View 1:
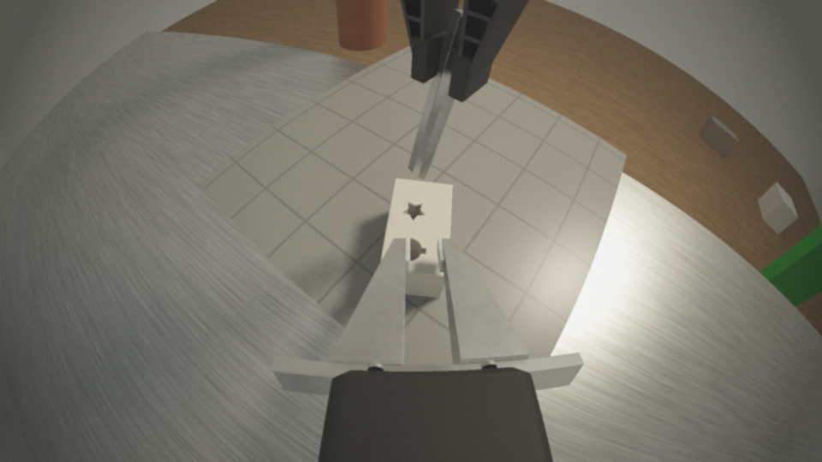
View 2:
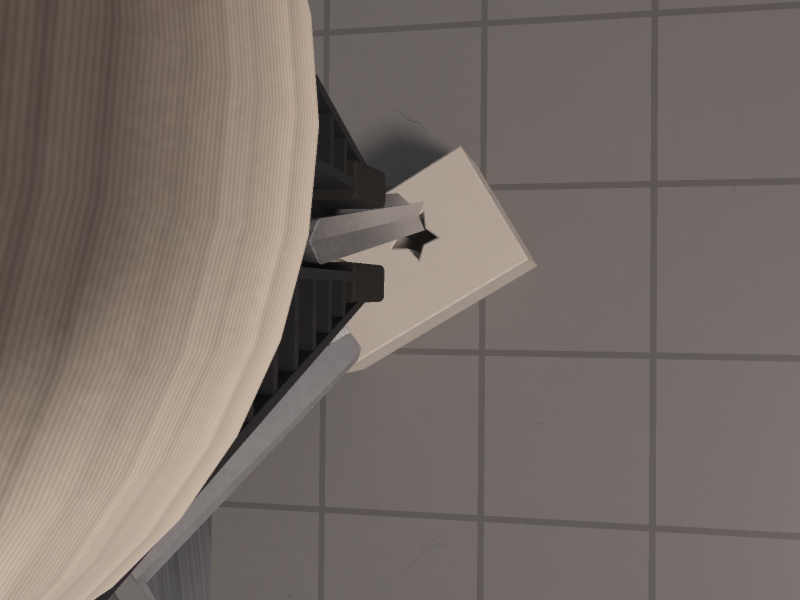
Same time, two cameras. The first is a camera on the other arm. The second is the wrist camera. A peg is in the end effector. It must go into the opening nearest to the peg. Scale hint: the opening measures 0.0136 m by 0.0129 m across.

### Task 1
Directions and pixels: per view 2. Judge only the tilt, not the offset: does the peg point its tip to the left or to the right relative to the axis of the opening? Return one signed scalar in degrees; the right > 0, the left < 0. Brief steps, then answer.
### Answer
Tip at (405, 215)
50 mm back along its center line: (356, 226)
If it were straight, that would be at (352, 189)
The difference has a component of 2.9 px to the right
At about 4.9 px/mm, that's 2.9 / 4.9 = 0.6 mm
Its rear end leans asin(0.6 / 50) = 1° that way, so its tip points to the left
Answer: -1
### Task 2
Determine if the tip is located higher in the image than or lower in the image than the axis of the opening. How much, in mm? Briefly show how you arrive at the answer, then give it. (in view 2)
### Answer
Tip at (405, 215), opening at (412, 235)
Gap along the axis ≈ 28.9 mm
Pushed straight in, it lands at (427, 226)
Its miss has a component of 8.2 px toward the top of the picture
Scale that way ≈ 3.56 px/mm
Offset = 8.2 / 3.56 = 2.3 mm
Answer: Higher, 2.3 mm
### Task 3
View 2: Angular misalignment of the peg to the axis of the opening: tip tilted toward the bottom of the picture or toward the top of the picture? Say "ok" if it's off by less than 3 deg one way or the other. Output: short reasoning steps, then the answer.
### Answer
Tip at (405, 215)
50 mm back along its center line: (356, 226)
If it were straight, that would be at (352, 189)
The difference has a component of 37.4 px toward the bottom of the picture
At about 5.06 px/mm, that's 37.4 / 5.06 = 7.4 mm
Its rear end leans asin(7.4 / 50) = 9° that way, so its tip points toward the top of the picture
Answer: Up
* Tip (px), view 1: (418, 172)
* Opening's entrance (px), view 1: (414, 210)
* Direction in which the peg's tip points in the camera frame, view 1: [-0.17, 0.44, 0.88]
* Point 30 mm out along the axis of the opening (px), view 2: (388, 225)
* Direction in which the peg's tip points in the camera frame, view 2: [0.20, -0.13, 0.97]
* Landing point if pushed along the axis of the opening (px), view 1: (415, 204)
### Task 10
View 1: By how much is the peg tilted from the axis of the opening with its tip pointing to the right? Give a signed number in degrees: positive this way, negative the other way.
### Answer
-8
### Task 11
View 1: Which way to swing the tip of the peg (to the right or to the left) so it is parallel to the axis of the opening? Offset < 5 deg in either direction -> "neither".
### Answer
Right
